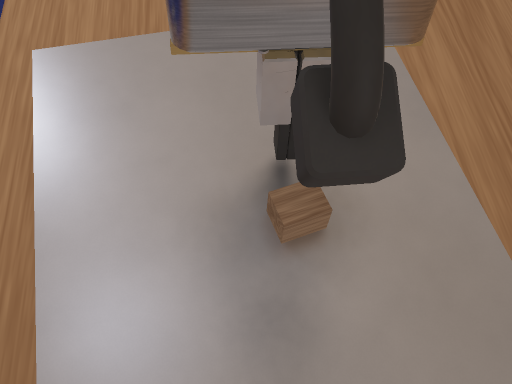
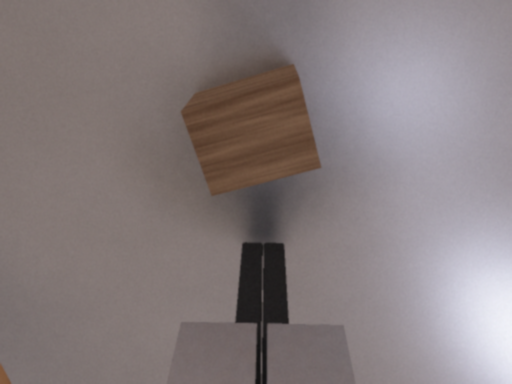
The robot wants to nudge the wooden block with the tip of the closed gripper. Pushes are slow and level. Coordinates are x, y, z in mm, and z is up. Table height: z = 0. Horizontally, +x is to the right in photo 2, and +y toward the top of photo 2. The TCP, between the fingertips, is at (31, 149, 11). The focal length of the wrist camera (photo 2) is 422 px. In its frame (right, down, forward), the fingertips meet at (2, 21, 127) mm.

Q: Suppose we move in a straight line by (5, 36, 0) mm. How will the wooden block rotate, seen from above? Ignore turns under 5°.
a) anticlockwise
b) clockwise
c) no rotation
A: a

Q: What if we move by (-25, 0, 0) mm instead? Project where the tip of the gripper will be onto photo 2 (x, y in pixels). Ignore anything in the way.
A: (179, 261)
